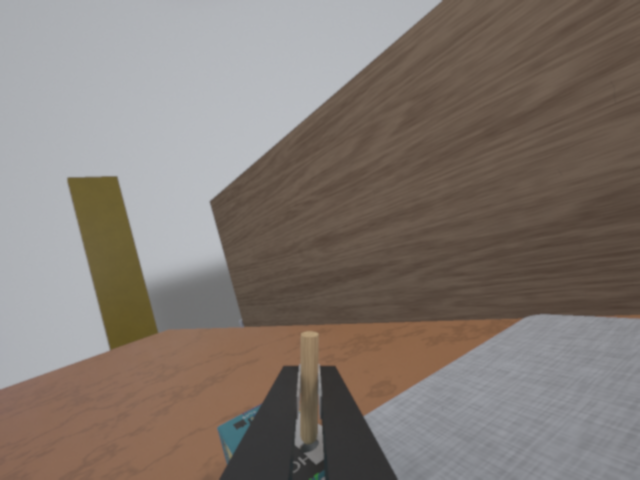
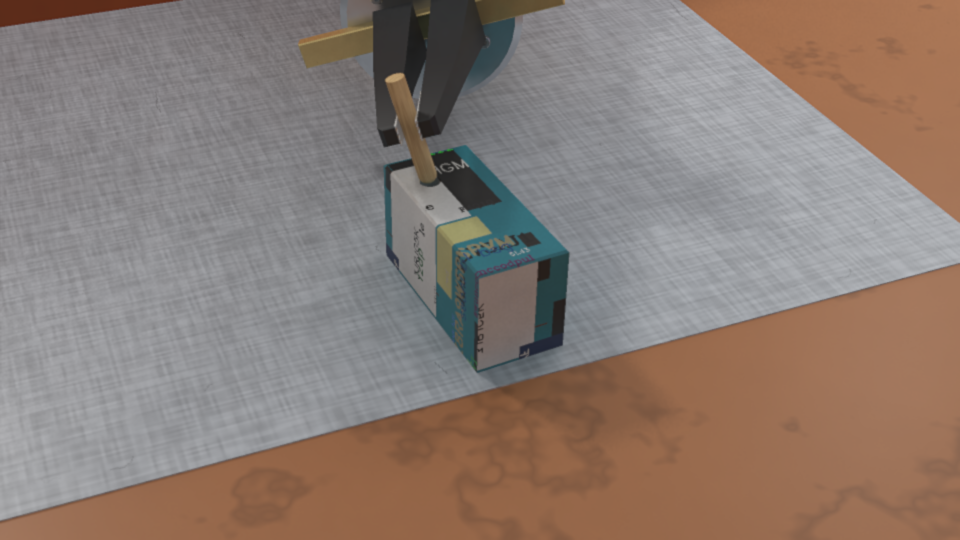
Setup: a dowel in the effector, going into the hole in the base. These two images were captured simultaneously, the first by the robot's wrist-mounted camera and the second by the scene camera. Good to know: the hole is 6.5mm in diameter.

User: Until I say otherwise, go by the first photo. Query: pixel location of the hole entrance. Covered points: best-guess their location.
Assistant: (309, 445)
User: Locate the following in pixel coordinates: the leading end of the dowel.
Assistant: (308, 442)
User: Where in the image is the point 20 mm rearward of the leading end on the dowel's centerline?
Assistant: (309, 385)
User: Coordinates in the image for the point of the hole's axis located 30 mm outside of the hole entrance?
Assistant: (285, 360)
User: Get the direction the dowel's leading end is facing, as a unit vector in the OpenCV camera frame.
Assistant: [-0.01, 1.00, 0.01]
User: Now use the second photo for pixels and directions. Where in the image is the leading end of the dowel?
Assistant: (429, 182)
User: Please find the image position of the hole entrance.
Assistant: (429, 181)
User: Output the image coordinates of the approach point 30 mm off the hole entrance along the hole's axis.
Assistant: (429, 99)
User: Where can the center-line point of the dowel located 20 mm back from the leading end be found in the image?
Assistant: (411, 128)
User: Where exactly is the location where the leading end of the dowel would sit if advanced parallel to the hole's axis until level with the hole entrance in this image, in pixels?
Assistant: (429, 182)
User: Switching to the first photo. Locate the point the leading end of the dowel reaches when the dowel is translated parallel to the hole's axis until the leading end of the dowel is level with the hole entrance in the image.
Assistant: (309, 443)
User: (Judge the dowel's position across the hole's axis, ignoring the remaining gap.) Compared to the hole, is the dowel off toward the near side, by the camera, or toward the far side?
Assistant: Toward the far side, 1.2 mm.
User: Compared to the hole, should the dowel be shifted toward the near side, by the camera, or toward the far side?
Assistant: Toward the near side, 1.2 mm.
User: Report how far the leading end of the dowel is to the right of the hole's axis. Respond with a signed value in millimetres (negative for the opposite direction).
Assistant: +0.2
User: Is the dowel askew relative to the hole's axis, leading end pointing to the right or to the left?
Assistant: Left
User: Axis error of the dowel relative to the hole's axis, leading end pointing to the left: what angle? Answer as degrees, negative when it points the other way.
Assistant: +16
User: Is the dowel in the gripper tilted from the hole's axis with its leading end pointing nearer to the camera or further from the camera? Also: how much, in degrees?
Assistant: 7° further
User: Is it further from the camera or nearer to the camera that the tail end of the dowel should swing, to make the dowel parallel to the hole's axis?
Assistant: Further
